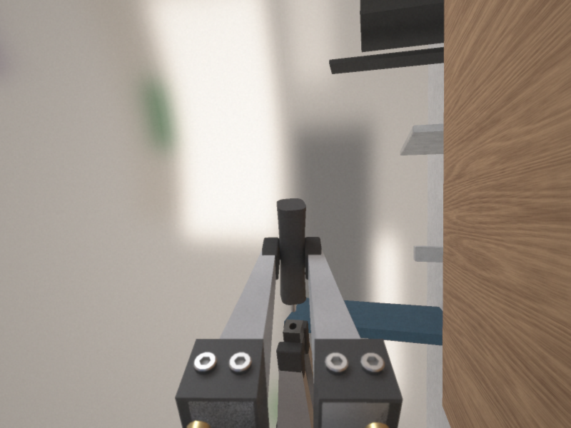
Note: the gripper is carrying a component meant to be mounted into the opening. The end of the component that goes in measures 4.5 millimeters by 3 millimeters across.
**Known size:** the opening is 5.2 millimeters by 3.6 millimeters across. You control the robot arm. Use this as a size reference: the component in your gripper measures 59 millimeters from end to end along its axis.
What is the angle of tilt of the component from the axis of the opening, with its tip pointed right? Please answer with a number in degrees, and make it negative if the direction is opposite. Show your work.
Tip at (293, 309)
50 mm back along its center line: (291, 222)
If it were straight, that would be at (285, 218)
The difference has a component of 5.9 px right
At about 2.17 px/mm, that's 5.9 / 2.17 = 2.7 mm
Its back end leans asin(2.7 / 50) = 3° that way, so its tip points left
So: -3
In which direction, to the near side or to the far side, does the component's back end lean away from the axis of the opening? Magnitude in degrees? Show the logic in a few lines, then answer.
Tip at (293, 309)
50 mm back along its center line: (291, 222)
If it were straight, that would be at (285, 218)
The difference has a component of 3.7 px to the near side
At about 0.73 px/mm, that's 3.7 / 0.73 = 5.1 mm
Its back end leans asin(5.1 / 50) = 6° that way, so its tip points to the far side
So: 6° to the near side
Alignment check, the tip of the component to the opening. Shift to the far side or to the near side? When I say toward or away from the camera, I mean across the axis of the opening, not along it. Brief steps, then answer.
Tip at (293, 309), opening at (293, 326)
Gap along the axis ≈ 7.6 mm
Pushed straight in, it lands at (294, 321)
Its miss has a component of 4.3 px to the far side
Scale that way ≈ 1.23 px/mm
Offset = 4.3 / 1.23 = 3.5 mm
So: Near side
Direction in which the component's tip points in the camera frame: [0.03, 0.91, 0.41]
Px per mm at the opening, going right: 1.9
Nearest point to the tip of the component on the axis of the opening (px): (291, 313)
